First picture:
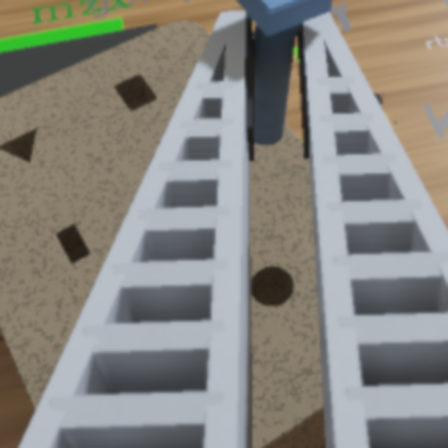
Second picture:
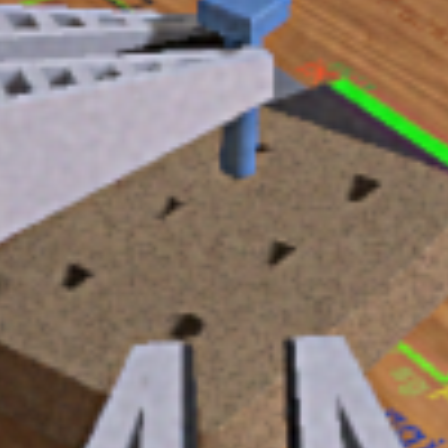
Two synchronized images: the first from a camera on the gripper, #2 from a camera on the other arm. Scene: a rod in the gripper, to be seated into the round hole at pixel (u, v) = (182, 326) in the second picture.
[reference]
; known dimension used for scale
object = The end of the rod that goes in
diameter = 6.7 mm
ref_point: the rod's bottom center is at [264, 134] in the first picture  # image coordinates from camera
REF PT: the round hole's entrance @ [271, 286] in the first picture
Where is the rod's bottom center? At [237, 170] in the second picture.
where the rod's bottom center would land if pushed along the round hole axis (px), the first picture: [271, 232]
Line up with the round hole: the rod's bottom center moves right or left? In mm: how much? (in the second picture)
left, 11.6 mm
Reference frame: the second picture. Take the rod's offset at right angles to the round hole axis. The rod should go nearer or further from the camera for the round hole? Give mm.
Nearer, 4.1 mm.
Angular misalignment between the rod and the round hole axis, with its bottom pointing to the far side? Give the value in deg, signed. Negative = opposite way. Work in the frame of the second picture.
5.9
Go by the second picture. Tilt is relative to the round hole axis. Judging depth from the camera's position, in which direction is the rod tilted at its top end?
Toward the camera's position
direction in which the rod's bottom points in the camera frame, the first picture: [-0.07, 0.70, 0.72]
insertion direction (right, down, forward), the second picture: [0.02, 0.75, 0.66]
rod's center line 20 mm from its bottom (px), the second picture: [241, 80]
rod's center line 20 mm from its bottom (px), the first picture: [272, 57]
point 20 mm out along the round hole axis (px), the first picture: [267, 231]
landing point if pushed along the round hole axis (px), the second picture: [239, 312]
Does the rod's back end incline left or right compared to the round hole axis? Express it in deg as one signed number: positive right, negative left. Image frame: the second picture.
2.3
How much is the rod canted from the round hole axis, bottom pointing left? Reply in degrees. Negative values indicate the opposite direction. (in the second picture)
2.3
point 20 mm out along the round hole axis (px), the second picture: [178, 242]
